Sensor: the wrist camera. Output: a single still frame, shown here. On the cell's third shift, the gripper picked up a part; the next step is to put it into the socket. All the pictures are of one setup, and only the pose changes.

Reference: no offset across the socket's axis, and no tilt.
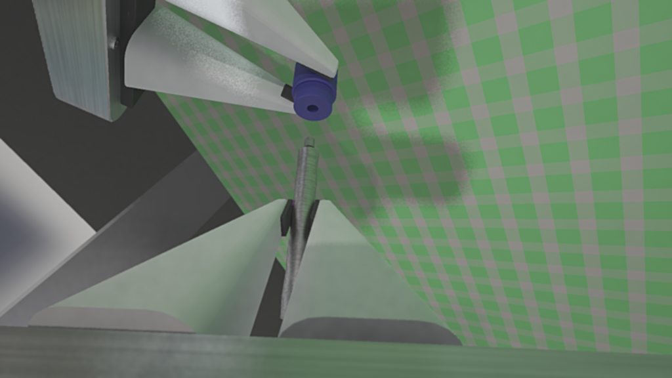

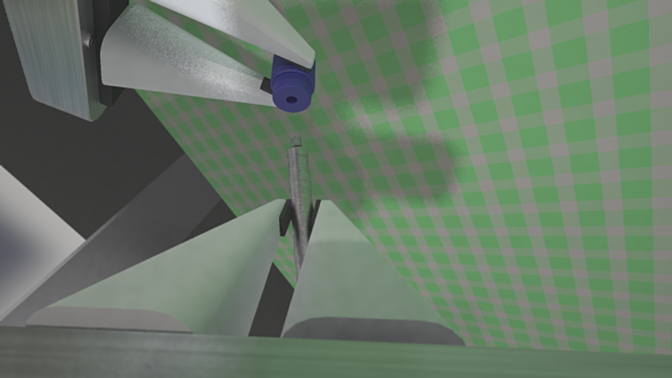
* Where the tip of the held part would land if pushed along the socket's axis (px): (298, 100)
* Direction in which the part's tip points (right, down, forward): [-0.12, -0.87, 0.47]

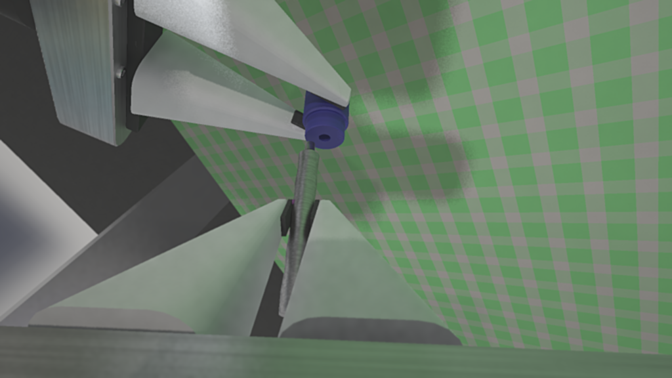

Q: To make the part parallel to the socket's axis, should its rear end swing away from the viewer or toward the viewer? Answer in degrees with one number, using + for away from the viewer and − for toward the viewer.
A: +6

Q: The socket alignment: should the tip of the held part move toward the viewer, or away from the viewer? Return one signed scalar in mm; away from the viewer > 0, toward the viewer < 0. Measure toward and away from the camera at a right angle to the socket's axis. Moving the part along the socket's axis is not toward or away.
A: -0.9
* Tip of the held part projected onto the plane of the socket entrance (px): (310, 138)
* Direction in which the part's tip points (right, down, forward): [0.05, -0.82, 0.57]

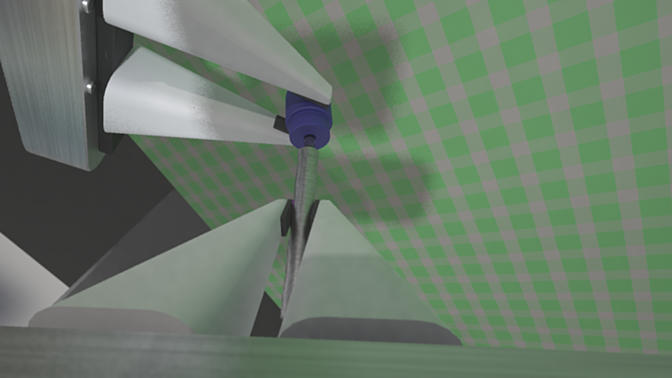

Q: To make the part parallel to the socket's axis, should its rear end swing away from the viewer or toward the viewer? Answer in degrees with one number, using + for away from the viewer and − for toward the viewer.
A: -4

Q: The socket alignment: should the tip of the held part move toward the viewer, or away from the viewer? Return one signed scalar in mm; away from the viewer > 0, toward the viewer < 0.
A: 0.0
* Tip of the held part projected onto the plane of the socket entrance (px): (309, 138)
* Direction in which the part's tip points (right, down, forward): [0.05, -0.87, 0.49]

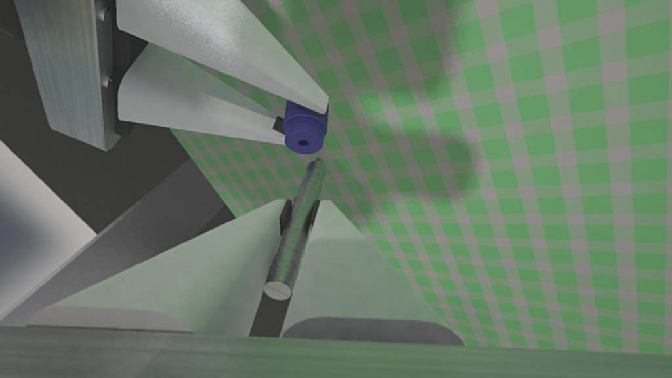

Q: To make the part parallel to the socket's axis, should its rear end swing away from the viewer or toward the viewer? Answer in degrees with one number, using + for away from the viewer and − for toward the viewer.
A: +24

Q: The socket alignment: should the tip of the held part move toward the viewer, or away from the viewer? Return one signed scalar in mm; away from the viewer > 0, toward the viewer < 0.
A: -2.7
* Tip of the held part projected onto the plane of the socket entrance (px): (319, 149)
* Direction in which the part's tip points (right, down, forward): [0.14, -0.59, 0.80]

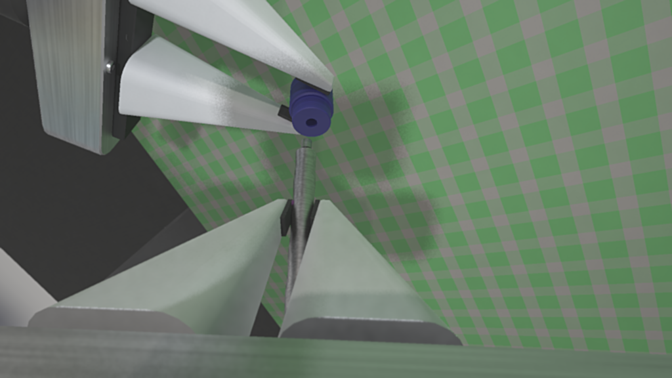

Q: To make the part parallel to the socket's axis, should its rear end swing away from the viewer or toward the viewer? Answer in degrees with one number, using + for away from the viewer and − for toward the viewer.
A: -8
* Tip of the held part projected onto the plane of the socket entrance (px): (306, 123)
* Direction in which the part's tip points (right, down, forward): [0.01, -0.86, 0.52]

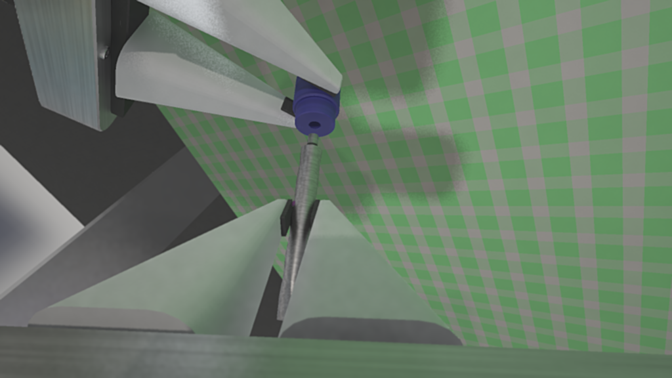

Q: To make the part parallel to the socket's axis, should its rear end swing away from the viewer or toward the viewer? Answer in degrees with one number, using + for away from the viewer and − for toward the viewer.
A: -6

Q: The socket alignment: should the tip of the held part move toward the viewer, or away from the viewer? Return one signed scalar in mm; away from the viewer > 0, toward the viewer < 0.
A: +1.4
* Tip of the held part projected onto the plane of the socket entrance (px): (314, 123)
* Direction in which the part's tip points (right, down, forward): [0.09, -0.92, 0.39]

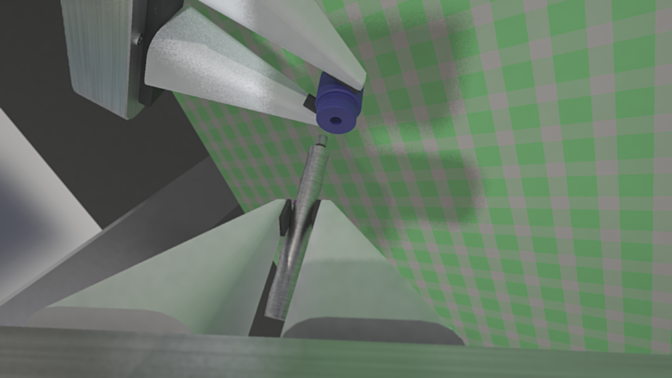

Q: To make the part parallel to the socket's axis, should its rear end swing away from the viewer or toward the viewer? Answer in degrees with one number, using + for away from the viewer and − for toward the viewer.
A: -9

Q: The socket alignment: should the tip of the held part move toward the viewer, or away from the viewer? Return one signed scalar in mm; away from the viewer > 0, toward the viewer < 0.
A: -0.7
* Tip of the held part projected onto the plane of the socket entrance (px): (325, 120)
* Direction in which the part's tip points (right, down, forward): [0.21, -0.90, 0.39]
